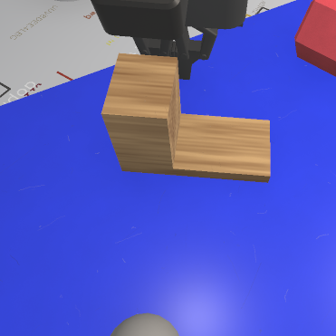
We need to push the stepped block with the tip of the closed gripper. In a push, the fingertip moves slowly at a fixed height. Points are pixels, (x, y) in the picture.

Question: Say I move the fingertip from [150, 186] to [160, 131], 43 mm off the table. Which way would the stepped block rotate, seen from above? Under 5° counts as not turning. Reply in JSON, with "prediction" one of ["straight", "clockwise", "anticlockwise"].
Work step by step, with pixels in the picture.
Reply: In the picture, it goes mostly up.
The center of mass is at [164, 124]. Projected to the push's height, it's at [162, 109].
The push's line passes through the center of mass.
Pushing up, through the center of mass, slides it with almost no turn.
Answer: {"prediction": "straight"}
